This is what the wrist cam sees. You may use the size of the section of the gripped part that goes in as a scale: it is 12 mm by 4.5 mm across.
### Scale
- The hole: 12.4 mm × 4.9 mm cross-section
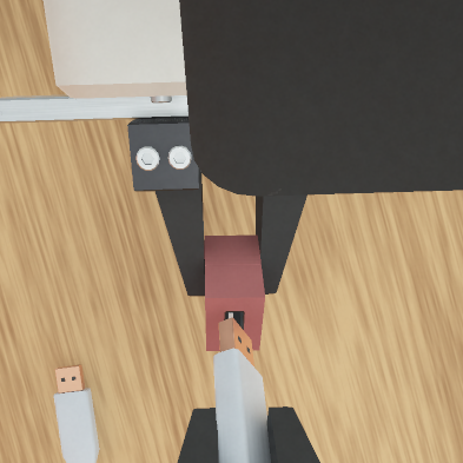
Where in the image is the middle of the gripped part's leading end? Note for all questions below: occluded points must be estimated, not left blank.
(235, 331)
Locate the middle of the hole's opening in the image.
(233, 326)
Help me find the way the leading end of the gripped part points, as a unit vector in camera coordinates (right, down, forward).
[-0.03, -0.74, 0.68]
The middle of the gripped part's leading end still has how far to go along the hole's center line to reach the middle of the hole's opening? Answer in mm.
5.7 mm
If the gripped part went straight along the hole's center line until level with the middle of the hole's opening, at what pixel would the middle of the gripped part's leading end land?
(234, 315)
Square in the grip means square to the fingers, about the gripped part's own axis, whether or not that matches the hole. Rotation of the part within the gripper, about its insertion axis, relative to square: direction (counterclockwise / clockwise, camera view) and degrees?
counterclockwise, 29°
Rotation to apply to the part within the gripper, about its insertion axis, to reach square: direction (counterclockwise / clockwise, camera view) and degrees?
clockwise, 29°
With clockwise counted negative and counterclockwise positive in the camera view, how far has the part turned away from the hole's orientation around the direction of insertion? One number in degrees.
+29°
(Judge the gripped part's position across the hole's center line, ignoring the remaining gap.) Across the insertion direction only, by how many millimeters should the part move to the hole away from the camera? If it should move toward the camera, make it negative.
+4.5 mm
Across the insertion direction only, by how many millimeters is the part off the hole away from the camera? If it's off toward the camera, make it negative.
-4.5 mm
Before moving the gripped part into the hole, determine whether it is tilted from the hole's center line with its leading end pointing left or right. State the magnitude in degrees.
1° left
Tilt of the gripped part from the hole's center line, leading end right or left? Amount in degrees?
1° left
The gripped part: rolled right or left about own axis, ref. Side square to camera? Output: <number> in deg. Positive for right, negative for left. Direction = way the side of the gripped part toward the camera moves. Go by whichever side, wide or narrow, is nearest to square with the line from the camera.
-24
